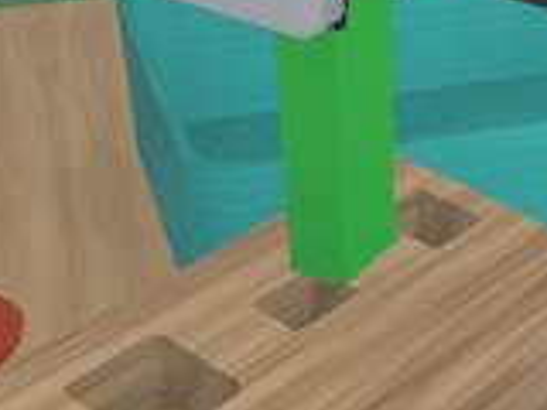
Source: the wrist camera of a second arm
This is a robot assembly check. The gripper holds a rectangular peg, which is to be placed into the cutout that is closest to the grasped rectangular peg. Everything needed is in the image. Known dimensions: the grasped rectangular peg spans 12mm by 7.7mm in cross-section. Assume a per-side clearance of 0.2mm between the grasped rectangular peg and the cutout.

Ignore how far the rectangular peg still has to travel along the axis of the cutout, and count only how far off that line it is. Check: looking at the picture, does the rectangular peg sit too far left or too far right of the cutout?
Too far right
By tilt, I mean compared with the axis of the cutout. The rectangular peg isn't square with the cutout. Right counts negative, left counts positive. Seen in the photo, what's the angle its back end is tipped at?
7°
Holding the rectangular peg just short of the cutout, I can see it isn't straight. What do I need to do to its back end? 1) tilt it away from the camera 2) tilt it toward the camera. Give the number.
2
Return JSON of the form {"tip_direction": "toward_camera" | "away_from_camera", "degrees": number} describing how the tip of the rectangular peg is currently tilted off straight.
{"tip_direction": "toward_camera", "degrees": 5}
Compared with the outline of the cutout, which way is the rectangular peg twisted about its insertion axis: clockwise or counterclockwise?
It's twisted counterclockwise.
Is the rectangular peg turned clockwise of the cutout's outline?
No.
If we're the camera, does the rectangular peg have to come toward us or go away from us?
away from us
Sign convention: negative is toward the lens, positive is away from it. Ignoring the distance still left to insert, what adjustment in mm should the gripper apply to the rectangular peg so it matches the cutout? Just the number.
3.2
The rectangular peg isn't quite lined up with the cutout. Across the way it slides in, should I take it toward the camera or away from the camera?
away
